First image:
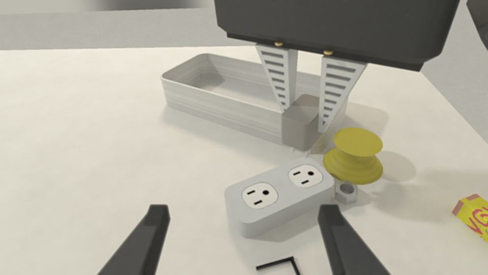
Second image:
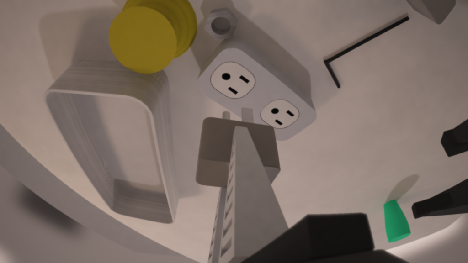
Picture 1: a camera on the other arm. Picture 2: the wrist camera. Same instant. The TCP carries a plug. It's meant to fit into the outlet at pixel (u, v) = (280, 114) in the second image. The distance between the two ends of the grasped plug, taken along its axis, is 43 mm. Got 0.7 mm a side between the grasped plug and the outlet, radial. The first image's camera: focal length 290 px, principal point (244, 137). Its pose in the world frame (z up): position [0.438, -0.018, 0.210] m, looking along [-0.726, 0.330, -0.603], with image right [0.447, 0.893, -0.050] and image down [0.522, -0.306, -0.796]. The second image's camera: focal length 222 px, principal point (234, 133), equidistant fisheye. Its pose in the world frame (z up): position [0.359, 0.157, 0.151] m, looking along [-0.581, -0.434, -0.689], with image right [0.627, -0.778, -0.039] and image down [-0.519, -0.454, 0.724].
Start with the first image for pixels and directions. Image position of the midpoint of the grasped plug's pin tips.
(303, 150)
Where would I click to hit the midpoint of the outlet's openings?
(259, 195)
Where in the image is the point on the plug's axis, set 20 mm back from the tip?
(304, 131)
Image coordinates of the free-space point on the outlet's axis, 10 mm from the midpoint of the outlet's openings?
(259, 187)
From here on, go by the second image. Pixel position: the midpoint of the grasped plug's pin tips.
(236, 114)
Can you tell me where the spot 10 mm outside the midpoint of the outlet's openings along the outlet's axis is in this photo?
(281, 123)
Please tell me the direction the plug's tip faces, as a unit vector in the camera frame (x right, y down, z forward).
[0.00, -0.74, 0.67]
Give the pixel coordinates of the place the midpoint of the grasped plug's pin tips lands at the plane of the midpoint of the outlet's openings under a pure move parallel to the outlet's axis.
(237, 85)
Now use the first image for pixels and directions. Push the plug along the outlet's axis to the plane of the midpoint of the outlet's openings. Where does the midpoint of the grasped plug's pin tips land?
(300, 177)
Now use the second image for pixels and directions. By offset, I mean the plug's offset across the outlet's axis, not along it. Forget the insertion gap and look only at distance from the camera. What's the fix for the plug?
Move it away from the camera.
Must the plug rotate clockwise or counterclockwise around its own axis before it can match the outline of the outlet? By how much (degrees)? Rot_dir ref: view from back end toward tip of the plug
27 deg clockwise
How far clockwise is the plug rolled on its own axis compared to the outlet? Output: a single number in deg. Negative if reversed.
-27
